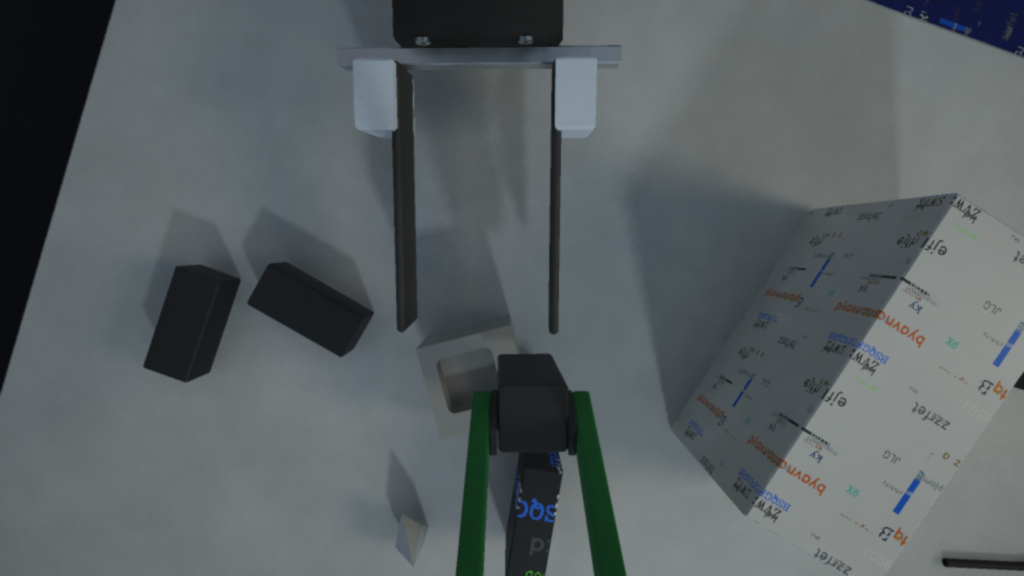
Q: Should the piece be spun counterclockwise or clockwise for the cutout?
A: Counterclockwise
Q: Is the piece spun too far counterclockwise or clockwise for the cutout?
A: Clockwise
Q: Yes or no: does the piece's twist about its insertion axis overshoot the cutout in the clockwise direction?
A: Yes
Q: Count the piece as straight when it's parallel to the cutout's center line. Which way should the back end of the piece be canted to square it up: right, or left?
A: It should be canted left.
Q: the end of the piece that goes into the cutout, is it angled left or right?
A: left
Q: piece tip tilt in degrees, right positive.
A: -2
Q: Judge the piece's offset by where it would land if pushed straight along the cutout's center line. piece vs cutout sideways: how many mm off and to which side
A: 21.2 mm, right
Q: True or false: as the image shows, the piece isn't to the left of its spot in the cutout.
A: True
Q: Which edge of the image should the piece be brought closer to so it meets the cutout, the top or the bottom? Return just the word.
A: bottom
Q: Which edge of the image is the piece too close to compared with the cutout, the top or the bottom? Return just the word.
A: top
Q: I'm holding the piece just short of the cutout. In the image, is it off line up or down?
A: up
